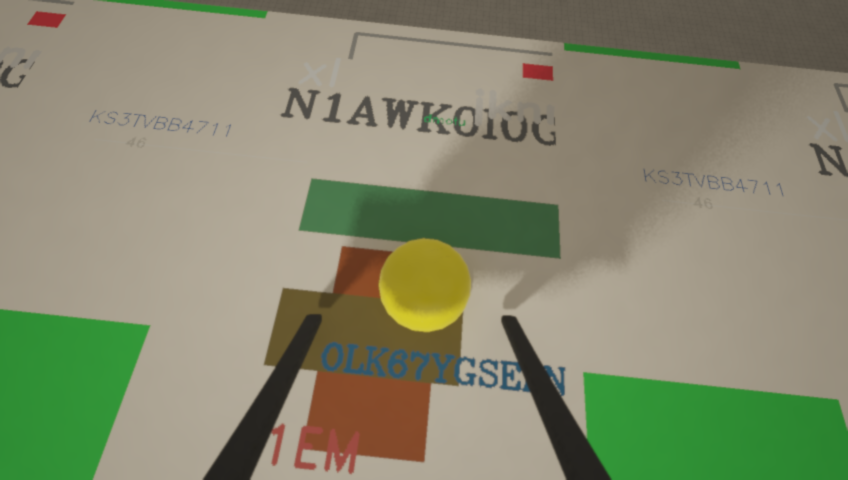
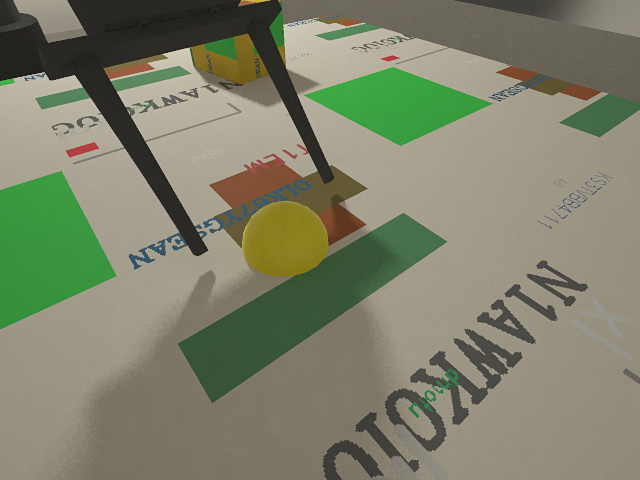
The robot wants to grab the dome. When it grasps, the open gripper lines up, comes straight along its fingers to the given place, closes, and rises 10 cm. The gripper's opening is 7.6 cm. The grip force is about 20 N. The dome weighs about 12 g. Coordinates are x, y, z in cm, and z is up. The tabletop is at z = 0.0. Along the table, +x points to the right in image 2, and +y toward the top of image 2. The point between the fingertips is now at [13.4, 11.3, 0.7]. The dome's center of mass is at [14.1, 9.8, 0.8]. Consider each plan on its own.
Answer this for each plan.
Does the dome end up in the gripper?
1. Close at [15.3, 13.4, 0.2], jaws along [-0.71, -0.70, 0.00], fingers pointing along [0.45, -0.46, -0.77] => No
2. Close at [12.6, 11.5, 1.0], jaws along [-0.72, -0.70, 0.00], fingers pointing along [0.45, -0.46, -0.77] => No
